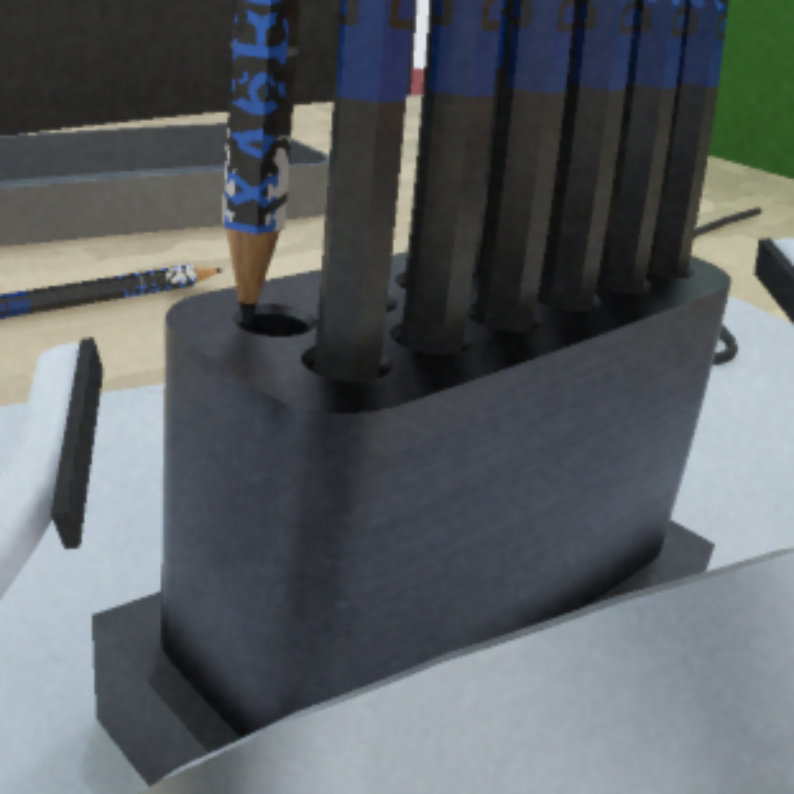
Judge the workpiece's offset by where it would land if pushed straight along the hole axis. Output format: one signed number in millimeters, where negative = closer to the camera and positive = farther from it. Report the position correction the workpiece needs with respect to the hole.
2.2
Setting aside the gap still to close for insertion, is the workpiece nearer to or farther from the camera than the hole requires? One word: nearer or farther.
nearer
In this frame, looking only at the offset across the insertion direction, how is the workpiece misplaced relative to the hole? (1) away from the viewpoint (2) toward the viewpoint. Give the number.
2
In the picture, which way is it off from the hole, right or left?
left
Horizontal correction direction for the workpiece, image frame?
right
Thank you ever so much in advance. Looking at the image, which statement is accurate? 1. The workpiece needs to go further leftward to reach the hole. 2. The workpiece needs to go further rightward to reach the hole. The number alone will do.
2
